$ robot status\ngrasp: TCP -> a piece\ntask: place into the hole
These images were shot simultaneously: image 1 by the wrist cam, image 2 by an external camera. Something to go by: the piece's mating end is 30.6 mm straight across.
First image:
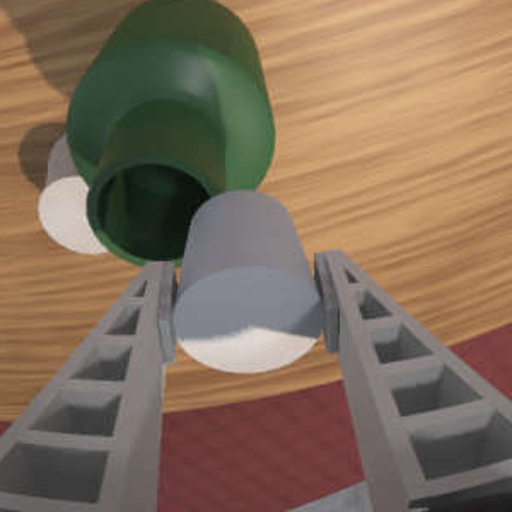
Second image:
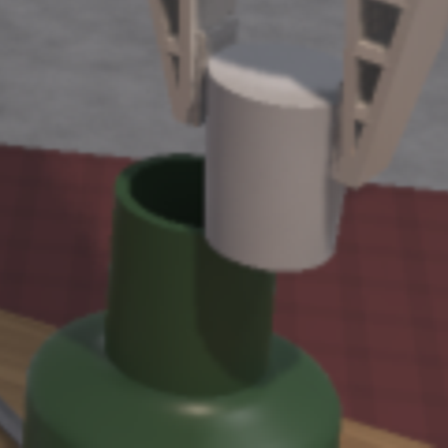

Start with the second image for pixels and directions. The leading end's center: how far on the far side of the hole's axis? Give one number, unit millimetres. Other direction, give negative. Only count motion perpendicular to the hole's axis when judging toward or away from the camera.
-17.1
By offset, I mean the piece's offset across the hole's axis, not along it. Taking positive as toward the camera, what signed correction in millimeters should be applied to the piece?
-17.1 mm
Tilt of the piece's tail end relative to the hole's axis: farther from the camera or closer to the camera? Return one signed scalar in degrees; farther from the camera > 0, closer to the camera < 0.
1
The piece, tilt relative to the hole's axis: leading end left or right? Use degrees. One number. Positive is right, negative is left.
0
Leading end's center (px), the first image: (242, 233)
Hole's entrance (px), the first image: (155, 214)
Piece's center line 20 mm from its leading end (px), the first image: (245, 276)
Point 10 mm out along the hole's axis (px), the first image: (152, 234)
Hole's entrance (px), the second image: (198, 192)
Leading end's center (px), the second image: (269, 238)
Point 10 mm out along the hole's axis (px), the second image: (201, 151)
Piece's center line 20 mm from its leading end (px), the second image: (277, 152)
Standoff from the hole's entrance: 0.3 mm
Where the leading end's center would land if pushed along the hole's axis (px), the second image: (269, 239)
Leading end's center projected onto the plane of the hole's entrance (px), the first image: (242, 232)
